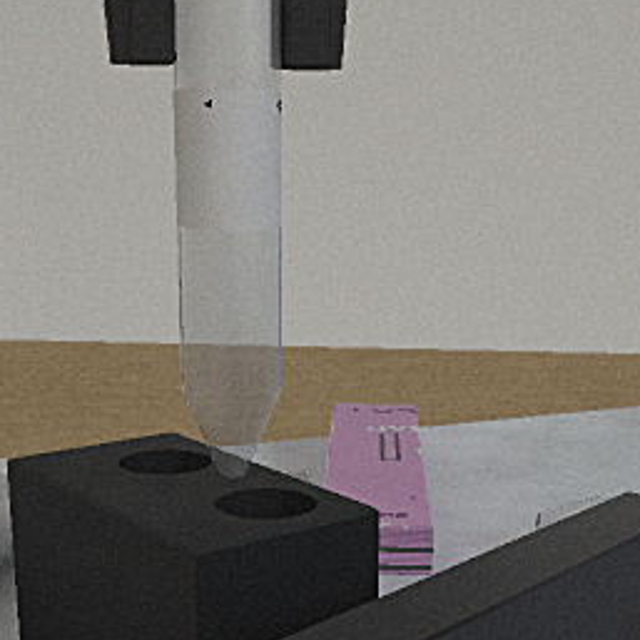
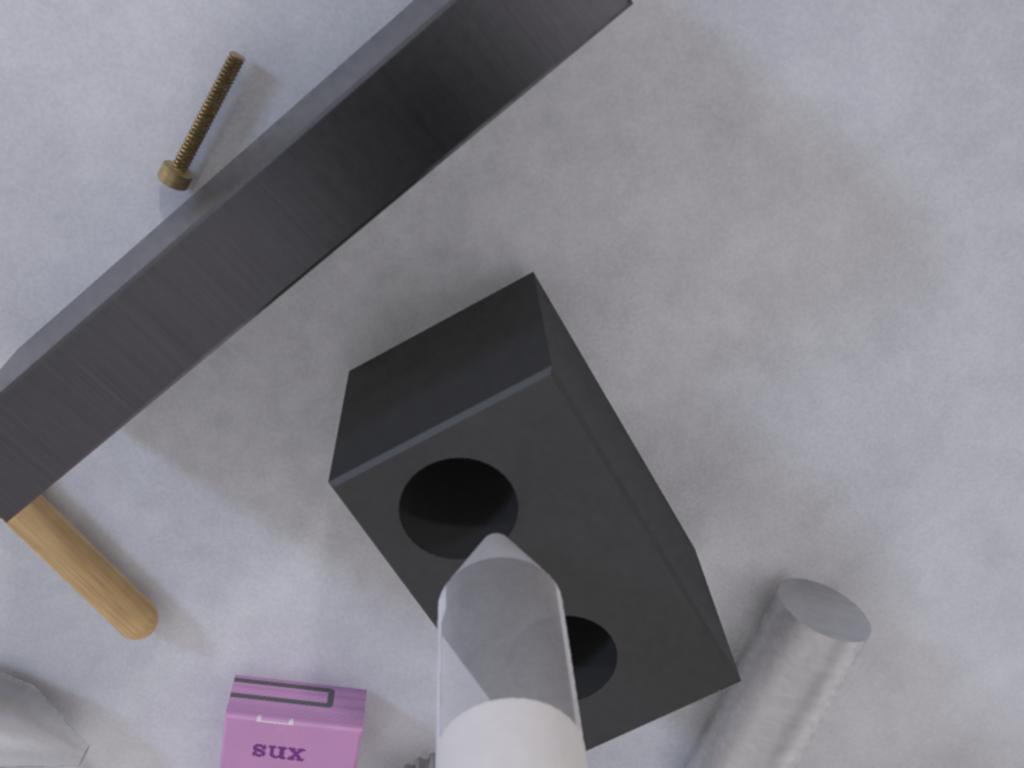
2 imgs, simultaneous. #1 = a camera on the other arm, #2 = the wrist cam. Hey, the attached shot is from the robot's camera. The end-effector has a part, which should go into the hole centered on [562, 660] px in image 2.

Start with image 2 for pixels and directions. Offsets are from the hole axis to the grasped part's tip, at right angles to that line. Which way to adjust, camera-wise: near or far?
Far.

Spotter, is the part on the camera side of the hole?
Yes

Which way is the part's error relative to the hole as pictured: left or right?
Left

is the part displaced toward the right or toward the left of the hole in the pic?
toward the left
